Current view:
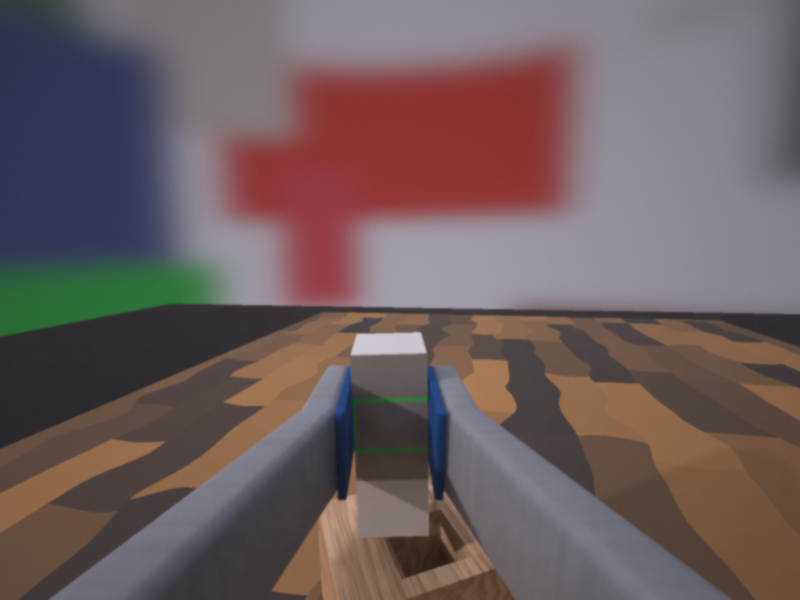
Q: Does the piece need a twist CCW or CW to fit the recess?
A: It needs a 19° twist CCW.
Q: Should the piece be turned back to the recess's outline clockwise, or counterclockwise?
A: counterclockwise
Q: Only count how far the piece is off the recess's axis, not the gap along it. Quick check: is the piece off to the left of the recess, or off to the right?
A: It's off to the left.
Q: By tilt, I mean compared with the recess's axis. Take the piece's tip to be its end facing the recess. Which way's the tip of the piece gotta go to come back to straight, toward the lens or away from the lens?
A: Toward
